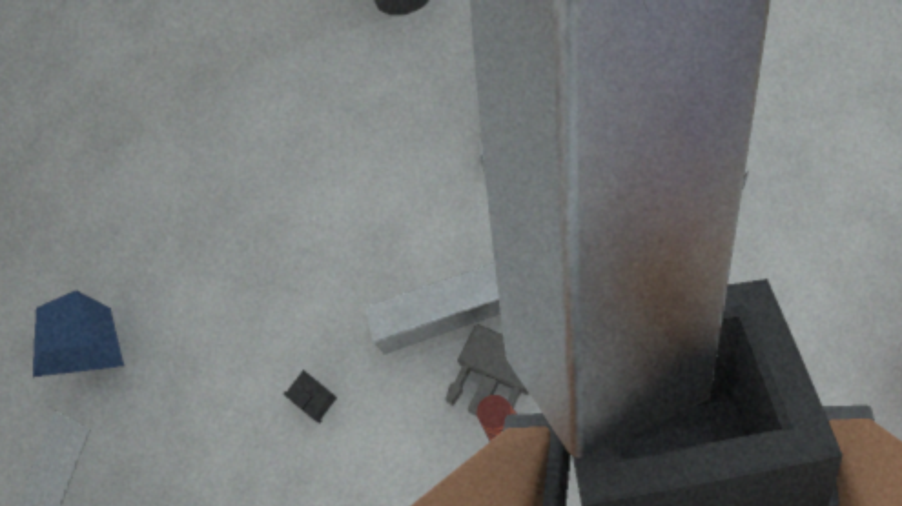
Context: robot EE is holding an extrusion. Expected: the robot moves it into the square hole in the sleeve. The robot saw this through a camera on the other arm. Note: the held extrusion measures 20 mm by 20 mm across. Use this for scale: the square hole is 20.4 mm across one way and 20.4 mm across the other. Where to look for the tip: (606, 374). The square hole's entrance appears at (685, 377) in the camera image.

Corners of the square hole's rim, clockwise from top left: (595, 334), (739, 310), (783, 424), (622, 454)
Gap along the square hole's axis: 2.1 mm
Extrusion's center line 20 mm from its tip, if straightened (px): (593, 255)
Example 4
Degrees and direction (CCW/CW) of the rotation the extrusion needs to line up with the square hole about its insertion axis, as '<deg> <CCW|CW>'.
20 CW
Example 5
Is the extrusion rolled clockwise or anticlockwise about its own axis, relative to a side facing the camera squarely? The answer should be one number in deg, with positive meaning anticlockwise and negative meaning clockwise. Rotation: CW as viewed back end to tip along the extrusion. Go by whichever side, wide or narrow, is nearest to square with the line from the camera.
+30
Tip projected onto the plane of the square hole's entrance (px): (607, 384)
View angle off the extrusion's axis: 42°
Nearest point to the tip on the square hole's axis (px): (685, 366)
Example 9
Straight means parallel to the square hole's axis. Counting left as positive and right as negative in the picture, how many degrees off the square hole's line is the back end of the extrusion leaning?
-5°
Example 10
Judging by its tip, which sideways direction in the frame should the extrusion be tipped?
Right
